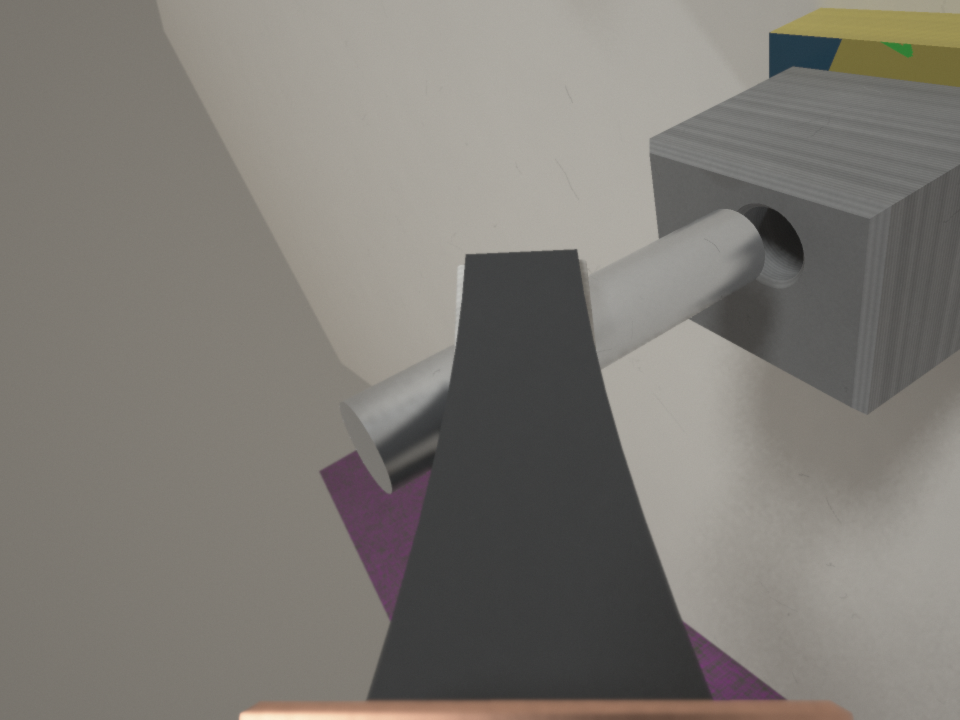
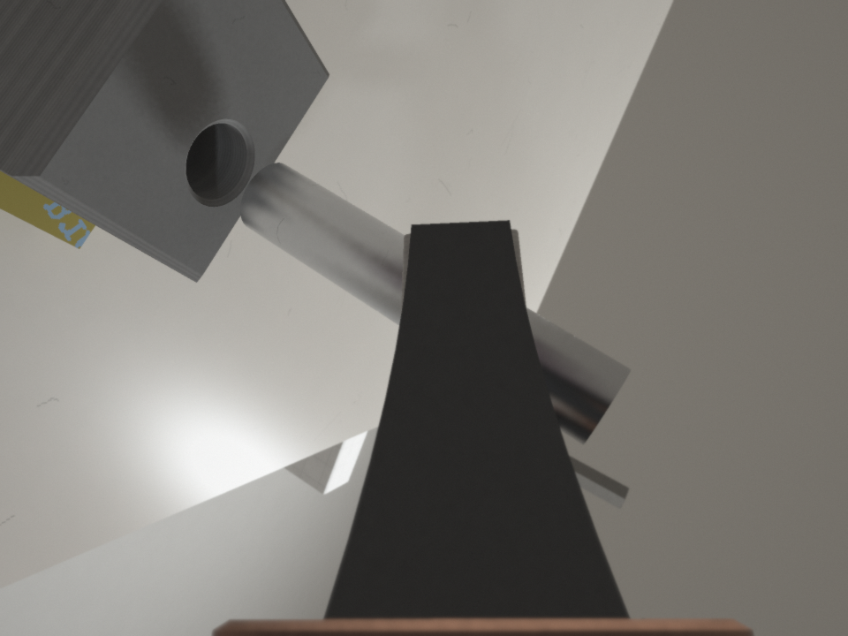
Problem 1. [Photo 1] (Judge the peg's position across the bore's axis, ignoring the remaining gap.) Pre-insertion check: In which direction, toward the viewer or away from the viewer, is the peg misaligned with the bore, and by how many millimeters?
Toward the viewer, 3.8 mm

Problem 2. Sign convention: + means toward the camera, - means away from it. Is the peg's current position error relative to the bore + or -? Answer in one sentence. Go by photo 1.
The error is +.

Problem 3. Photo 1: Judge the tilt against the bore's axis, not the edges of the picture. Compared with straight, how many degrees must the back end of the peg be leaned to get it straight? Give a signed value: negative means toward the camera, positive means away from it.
+7°

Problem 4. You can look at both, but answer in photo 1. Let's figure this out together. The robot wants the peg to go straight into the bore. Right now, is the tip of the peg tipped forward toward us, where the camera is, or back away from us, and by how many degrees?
Back away from us, 7 degrees.

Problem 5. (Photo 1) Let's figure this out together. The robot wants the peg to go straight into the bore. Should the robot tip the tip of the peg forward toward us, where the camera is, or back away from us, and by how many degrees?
Forward toward us, 7 degrees.

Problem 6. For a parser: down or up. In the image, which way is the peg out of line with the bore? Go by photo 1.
up

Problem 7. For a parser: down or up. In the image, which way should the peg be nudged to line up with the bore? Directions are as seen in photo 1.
down
